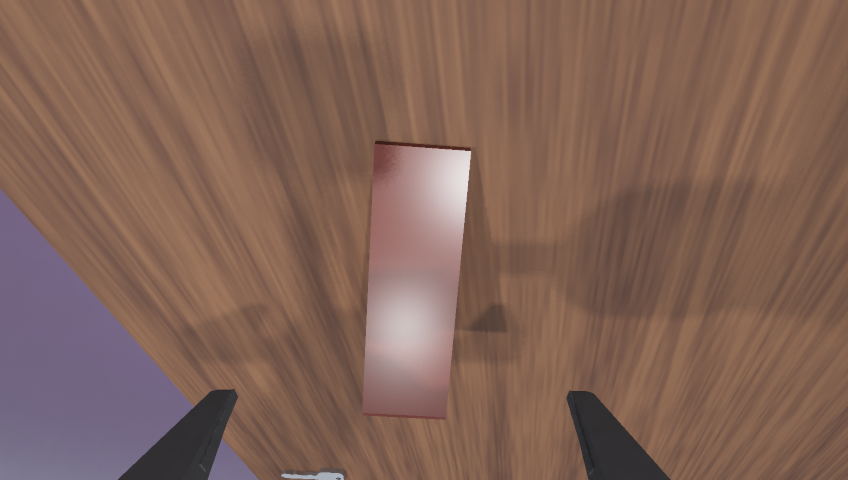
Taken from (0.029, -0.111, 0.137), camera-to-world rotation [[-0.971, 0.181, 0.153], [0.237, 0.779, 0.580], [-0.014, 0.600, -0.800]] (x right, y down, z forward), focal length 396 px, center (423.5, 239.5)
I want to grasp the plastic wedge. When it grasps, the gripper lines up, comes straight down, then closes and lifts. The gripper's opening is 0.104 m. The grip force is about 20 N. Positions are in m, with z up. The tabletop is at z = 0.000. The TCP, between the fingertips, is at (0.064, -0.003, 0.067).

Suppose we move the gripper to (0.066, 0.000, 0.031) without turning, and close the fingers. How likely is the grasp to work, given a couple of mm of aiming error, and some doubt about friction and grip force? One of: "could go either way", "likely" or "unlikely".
could go either way

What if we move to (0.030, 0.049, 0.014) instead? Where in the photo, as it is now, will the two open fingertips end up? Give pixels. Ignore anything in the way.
(398, 343) and (613, 344)

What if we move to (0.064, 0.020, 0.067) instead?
(272, 428) and (571, 430)
